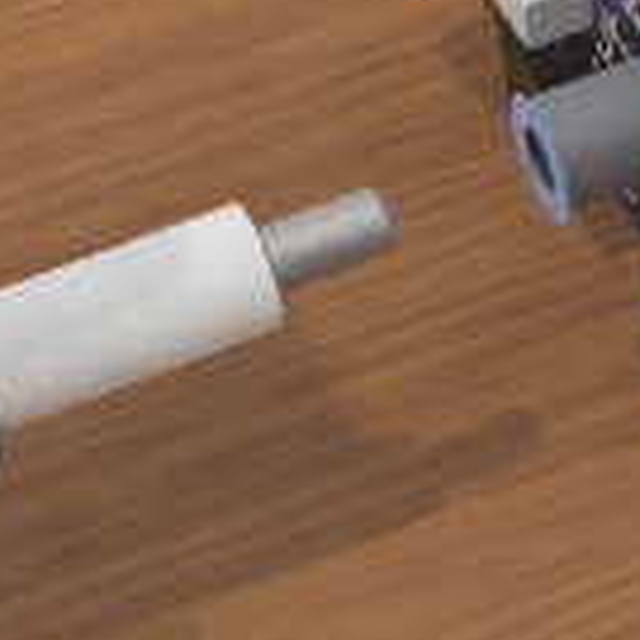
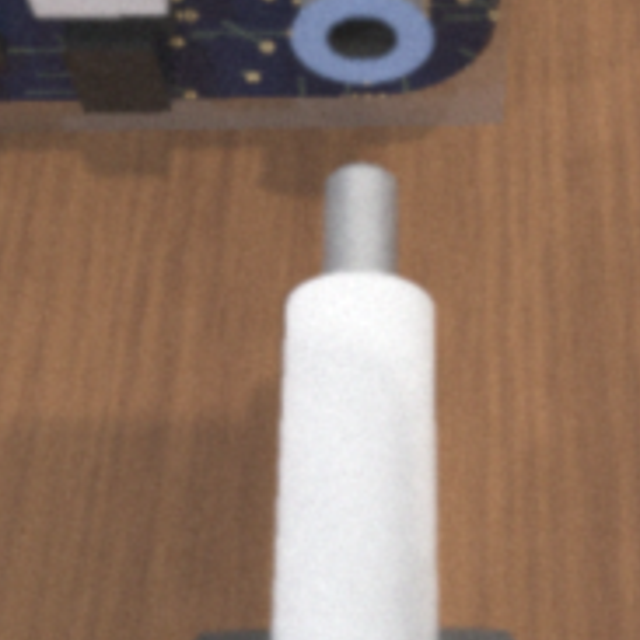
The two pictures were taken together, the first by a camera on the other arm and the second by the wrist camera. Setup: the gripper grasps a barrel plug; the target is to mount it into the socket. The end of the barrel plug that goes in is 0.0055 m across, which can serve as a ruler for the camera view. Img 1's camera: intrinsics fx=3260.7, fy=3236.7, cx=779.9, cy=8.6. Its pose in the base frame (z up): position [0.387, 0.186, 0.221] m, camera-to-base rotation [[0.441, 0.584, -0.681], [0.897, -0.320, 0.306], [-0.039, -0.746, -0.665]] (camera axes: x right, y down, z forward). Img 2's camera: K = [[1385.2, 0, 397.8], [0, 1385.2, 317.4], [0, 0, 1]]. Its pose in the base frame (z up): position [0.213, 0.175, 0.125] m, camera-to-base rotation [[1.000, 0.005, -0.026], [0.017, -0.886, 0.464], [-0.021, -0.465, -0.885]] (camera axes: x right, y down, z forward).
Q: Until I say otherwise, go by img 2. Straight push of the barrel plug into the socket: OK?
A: Yes. It's lined up and straight, so push it straight in.

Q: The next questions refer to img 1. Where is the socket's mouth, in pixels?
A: (540, 159)

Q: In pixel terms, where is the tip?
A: (389, 216)

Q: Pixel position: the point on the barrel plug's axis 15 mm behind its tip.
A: (209, 283)

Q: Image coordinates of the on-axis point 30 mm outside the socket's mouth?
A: (186, 292)

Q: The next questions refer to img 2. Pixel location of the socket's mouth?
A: (362, 38)

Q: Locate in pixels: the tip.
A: (362, 178)

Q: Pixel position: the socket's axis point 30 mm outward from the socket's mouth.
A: (358, 386)

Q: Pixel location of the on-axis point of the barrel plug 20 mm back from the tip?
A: (358, 427)

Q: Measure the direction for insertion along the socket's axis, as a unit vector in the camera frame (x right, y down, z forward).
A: [0.00, -0.89, 0.46]

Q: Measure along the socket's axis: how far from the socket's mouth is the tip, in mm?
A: 13.1 mm

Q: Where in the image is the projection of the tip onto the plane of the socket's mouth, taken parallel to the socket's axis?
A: (363, 38)

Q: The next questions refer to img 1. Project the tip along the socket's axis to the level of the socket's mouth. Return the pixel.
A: (540, 159)
